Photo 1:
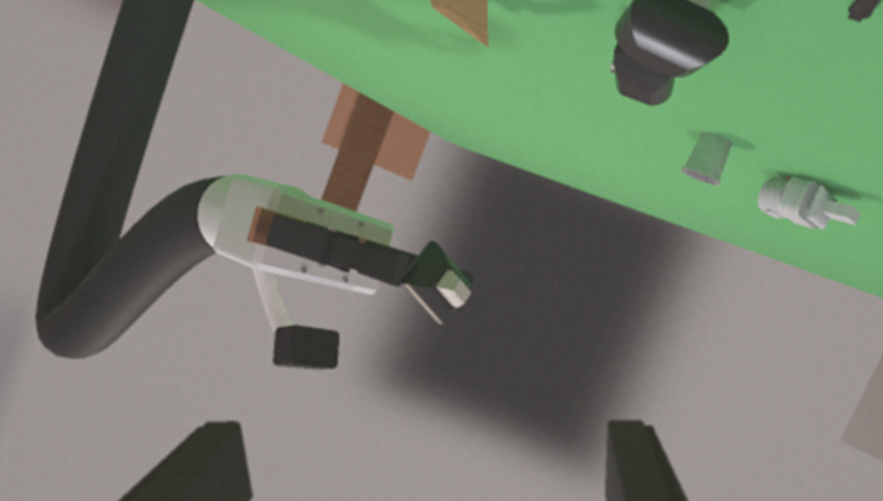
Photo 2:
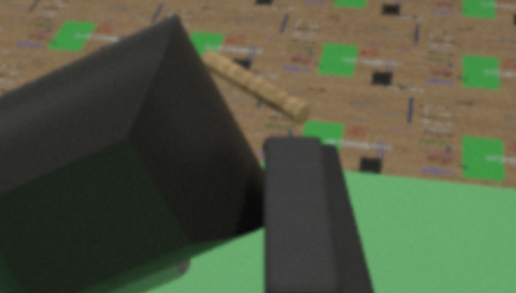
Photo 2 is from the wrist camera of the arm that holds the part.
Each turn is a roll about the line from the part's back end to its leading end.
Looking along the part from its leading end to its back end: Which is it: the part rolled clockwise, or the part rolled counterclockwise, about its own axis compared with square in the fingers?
Clockwise
